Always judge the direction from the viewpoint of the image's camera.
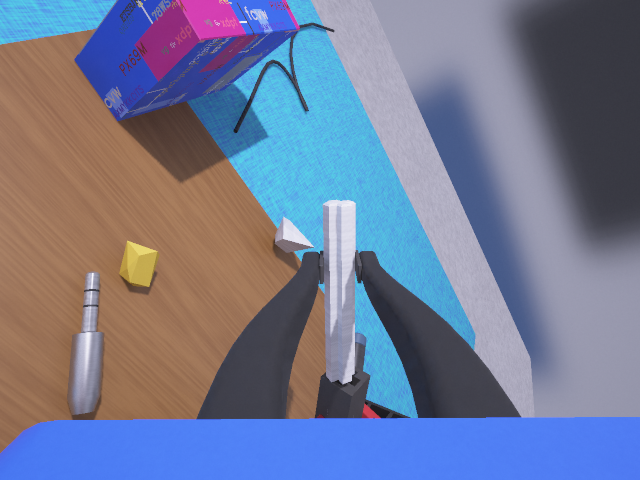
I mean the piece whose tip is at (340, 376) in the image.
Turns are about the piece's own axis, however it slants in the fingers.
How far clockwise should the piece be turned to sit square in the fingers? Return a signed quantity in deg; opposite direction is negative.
28

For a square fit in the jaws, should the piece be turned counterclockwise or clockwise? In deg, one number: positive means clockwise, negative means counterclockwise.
28

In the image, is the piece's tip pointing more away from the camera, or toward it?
away
